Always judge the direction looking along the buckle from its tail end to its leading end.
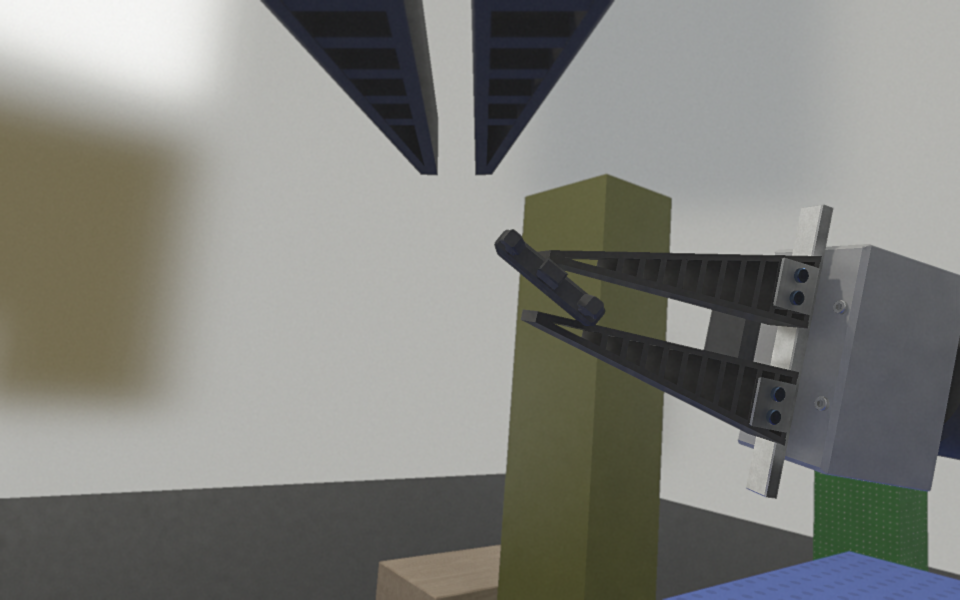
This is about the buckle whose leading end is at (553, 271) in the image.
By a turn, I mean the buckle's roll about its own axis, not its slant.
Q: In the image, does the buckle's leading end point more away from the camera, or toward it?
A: Toward
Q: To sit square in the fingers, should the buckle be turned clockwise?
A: Yes
